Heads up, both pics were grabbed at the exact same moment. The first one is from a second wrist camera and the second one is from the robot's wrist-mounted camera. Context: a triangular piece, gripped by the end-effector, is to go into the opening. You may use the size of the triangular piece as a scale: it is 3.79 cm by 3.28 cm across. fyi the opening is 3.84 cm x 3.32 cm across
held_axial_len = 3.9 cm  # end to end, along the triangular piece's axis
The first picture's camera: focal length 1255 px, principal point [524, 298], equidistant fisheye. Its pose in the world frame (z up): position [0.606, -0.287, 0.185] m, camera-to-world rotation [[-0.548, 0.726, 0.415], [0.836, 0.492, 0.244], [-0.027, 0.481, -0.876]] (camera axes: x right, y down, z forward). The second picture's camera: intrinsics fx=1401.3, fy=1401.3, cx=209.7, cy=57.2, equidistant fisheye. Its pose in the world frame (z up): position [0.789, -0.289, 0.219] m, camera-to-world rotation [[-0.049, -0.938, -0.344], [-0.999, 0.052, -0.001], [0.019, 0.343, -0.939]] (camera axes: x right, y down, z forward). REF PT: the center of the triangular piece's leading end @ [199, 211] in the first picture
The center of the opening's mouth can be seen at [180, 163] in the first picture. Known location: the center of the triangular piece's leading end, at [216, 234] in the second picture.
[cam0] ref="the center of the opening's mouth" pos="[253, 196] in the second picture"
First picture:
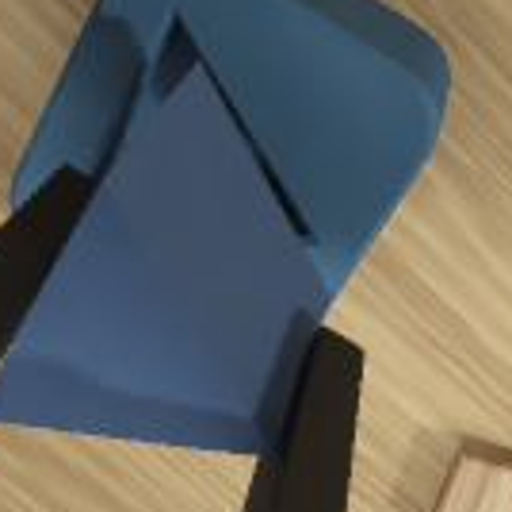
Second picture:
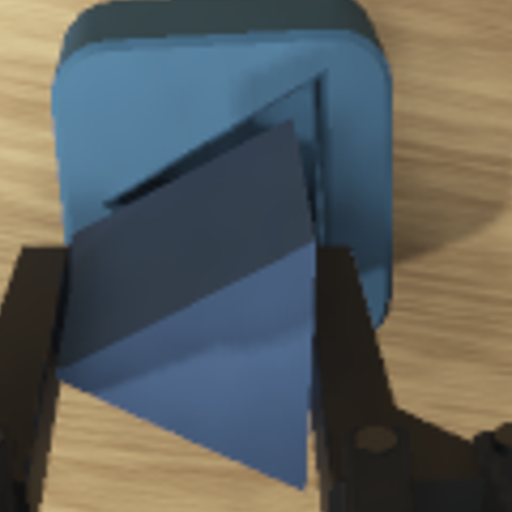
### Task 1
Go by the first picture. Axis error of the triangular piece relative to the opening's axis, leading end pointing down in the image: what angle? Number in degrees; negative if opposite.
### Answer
0
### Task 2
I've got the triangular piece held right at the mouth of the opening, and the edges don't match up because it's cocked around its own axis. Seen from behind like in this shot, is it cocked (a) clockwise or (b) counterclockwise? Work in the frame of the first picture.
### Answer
a
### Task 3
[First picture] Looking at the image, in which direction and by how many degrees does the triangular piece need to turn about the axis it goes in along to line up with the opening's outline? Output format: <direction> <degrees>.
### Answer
counterclockwise 3
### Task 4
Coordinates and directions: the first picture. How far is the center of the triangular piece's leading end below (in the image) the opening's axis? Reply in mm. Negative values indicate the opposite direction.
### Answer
3
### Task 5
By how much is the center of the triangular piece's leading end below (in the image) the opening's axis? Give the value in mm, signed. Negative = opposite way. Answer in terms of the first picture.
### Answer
3
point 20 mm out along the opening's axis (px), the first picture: [139, 223]
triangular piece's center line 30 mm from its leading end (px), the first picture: [136, 320]
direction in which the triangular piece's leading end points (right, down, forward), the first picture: [0.03, -0.48, 0.88]
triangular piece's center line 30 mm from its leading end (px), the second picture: [221, 339]
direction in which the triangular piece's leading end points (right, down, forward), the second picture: [-0.02, -0.34, 0.94]
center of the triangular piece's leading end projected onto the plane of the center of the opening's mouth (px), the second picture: [215, 203]
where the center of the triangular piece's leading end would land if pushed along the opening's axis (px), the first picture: [218, 180]
